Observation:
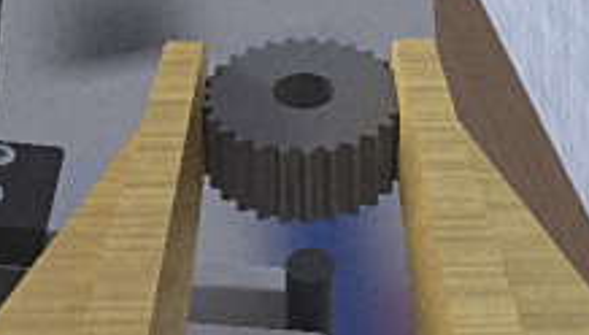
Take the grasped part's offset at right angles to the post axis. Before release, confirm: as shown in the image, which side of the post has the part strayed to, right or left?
Left
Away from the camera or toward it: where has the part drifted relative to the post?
Toward it
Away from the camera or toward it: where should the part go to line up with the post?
Away from it
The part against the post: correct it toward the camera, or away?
away
